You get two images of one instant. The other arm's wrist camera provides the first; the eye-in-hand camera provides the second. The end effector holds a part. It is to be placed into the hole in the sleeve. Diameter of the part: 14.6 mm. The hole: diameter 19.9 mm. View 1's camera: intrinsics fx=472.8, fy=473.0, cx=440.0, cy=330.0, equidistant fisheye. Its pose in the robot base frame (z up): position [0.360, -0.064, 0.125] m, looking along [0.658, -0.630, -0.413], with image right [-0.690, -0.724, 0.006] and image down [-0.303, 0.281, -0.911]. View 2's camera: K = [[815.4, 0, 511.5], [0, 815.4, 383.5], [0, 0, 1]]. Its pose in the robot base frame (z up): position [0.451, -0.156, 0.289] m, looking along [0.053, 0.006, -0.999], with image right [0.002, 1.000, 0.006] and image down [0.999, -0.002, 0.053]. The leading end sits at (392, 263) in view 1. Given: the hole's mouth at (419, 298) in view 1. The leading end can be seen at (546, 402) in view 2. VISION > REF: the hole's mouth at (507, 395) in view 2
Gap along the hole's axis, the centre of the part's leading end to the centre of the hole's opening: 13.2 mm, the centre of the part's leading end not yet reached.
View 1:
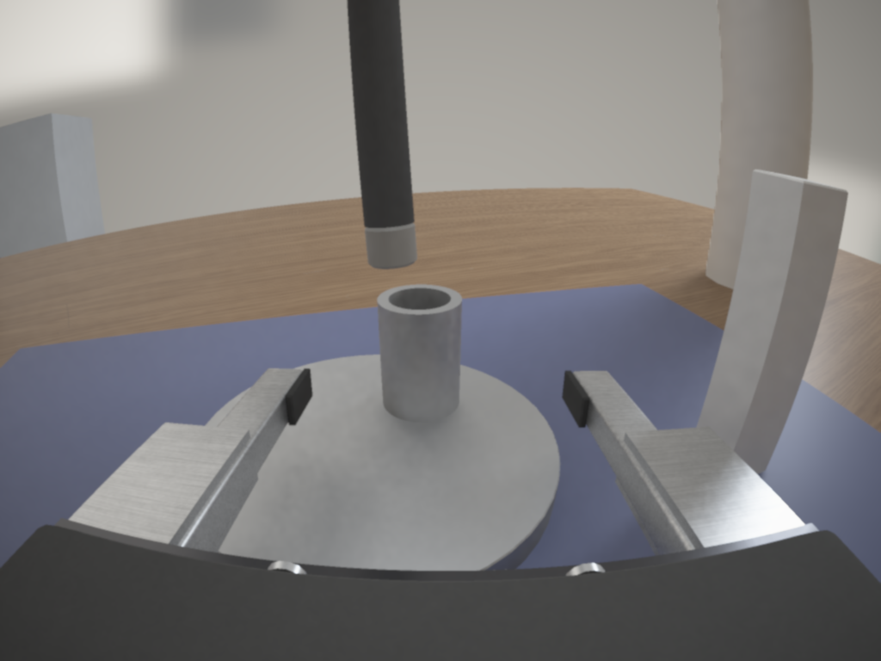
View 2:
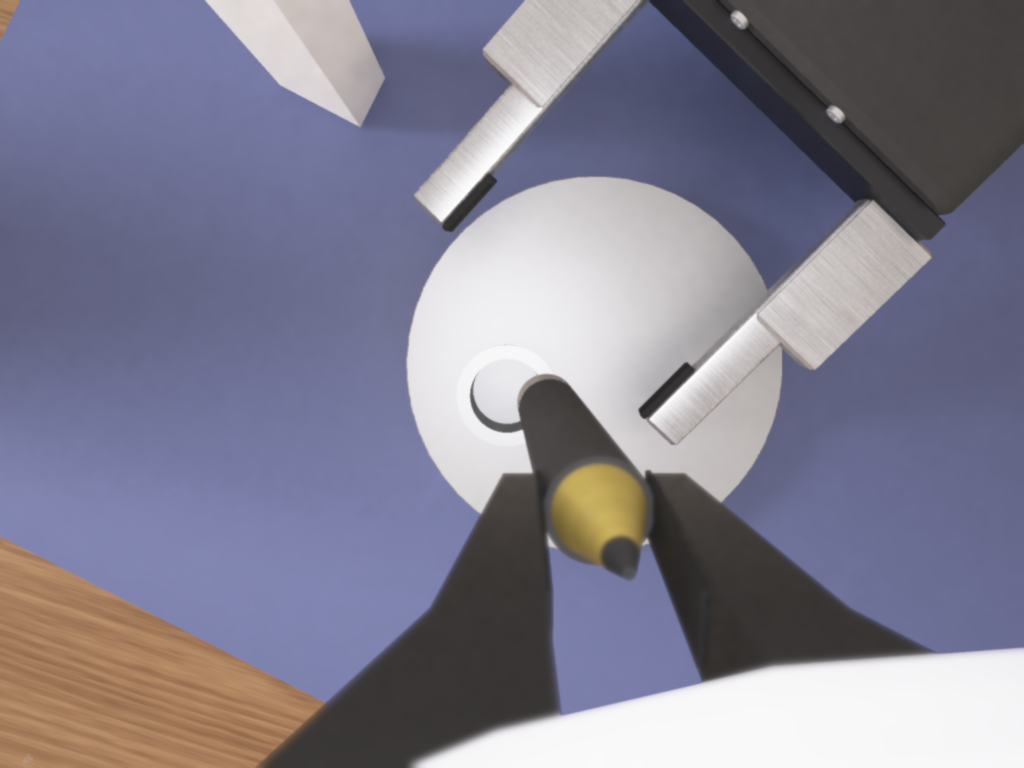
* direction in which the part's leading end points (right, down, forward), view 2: [-0.03, -0.12, 0.99]
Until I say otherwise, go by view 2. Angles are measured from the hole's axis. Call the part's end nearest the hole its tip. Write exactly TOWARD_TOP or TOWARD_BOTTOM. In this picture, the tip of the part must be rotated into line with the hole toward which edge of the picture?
TOWARD_BOTTOM
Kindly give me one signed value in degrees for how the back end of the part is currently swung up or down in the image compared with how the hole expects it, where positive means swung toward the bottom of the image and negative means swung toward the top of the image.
+4°
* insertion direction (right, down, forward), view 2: [-0.01, -0.05, 1.00]
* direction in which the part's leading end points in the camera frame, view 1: [0.06, 0.92, 0.38]
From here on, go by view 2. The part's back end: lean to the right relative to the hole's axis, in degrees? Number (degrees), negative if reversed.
1
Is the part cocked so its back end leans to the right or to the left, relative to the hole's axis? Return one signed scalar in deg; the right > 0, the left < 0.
1
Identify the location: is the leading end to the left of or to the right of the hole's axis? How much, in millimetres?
10 mm right
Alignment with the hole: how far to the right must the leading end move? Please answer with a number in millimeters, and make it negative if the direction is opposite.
-10
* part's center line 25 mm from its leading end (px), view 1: (385, 179)
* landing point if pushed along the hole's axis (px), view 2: (543, 398)
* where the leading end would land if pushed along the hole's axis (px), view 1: (394, 305)
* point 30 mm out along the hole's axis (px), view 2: (507, 404)
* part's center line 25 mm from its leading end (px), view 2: (554, 418)
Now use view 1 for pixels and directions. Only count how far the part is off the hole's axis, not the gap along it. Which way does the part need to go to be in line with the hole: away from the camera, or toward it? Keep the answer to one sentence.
It needs to go away from the camera.
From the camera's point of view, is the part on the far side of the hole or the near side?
The near side
